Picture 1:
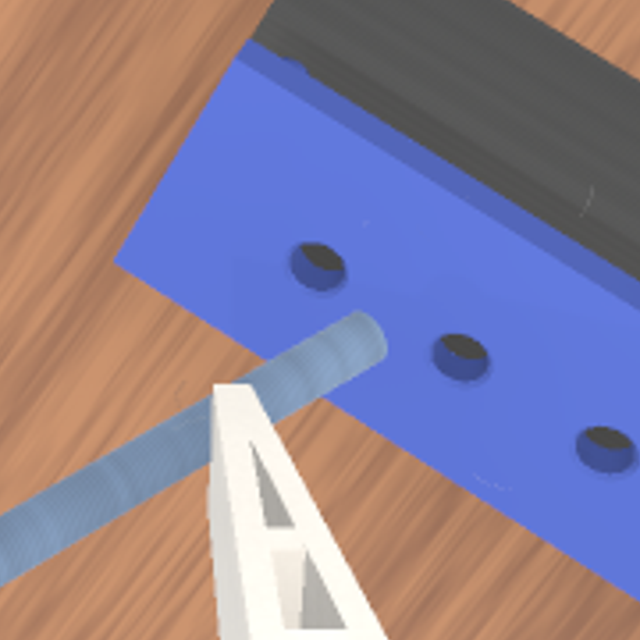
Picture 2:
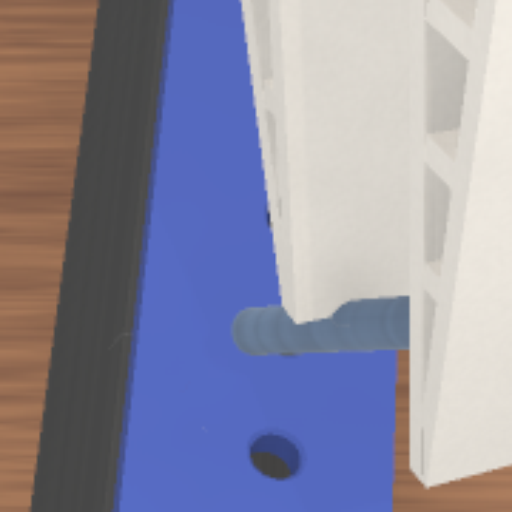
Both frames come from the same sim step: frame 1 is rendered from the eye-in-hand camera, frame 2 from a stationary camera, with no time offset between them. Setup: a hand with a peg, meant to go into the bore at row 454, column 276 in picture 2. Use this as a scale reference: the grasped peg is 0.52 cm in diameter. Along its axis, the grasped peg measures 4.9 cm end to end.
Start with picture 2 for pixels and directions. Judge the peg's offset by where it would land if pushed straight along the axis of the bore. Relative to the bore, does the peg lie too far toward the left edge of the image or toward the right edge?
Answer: It lies too far toward the left edge.
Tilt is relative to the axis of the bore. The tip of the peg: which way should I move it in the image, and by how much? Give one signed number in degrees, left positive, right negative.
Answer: -26°
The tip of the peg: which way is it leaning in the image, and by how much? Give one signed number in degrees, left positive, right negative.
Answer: 26°
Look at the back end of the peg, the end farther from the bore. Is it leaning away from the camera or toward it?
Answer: Toward it
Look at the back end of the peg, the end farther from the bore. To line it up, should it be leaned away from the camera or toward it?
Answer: Away
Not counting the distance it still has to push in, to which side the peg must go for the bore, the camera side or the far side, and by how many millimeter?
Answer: To the camera side, 4.2 mm.
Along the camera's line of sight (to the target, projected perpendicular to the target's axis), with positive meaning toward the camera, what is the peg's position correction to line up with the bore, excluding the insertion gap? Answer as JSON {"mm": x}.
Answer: {"mm": 4.2}
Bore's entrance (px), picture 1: (315, 269)
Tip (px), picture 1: (368, 335)
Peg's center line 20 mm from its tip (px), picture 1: (205, 431)
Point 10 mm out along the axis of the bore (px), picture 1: (287, 323)
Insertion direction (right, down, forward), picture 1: [0.39, -0.46, 0.80]
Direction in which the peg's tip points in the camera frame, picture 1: [0.82, -0.38, 0.44]
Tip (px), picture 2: (252, 331)
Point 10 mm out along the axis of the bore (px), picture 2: (300, 409)
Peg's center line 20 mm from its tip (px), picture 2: (351, 325)
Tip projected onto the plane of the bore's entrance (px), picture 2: (223, 394)
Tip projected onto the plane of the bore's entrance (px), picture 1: (401, 262)
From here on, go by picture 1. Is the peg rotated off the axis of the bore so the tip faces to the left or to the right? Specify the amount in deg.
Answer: 29° right
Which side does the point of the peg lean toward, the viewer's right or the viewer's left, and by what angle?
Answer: The viewer's right, 29°
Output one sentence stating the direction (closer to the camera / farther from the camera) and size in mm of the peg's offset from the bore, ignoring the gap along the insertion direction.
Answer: The peg is 5.7 mm closer to the camera.
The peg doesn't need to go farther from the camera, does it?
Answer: Yes, it does.
